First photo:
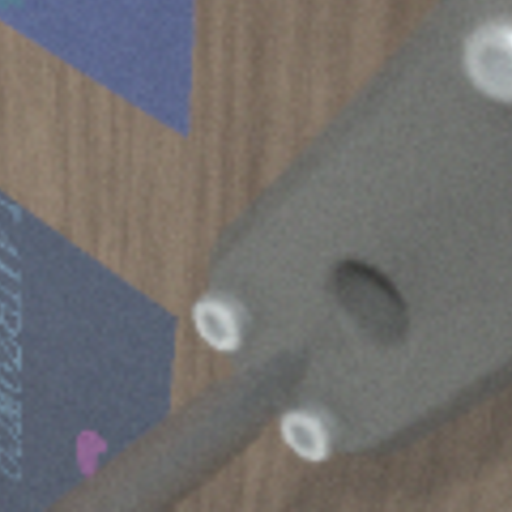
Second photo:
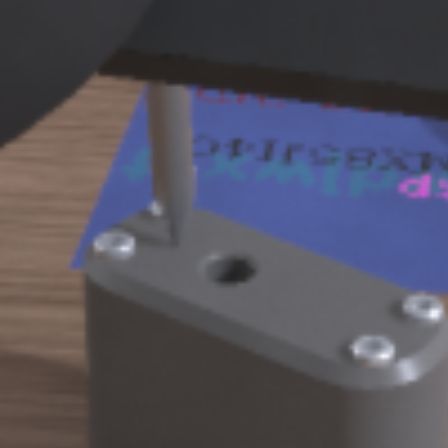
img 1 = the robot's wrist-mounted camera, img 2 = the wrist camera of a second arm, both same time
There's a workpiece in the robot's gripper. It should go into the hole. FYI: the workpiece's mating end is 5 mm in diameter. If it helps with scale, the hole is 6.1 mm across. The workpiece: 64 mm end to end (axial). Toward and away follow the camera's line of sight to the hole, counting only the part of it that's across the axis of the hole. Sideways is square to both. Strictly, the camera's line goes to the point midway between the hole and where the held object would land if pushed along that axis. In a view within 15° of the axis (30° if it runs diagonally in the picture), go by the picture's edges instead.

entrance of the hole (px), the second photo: (228, 267)
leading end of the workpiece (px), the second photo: (177, 245)
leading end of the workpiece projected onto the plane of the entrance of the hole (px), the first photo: (309, 346)
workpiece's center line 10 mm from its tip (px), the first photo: (205, 433)
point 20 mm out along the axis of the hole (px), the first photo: (134, 479)
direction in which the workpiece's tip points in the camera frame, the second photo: [-0.03, 0.88, 0.47]
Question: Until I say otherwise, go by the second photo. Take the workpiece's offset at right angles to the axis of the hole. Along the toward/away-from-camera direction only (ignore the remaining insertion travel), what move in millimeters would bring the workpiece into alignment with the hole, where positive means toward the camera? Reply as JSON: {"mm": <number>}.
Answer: {"mm": 4.9}
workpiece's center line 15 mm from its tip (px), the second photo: (170, 139)
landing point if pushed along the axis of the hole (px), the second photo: (177, 246)
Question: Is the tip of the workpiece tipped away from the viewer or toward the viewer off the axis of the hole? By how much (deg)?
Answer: 1° away
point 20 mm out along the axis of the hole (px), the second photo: (229, 121)
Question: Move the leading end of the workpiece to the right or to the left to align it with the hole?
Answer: right
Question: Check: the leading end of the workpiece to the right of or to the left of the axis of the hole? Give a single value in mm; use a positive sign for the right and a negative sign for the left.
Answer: -6.1
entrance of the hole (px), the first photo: (364, 304)
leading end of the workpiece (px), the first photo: (307, 347)
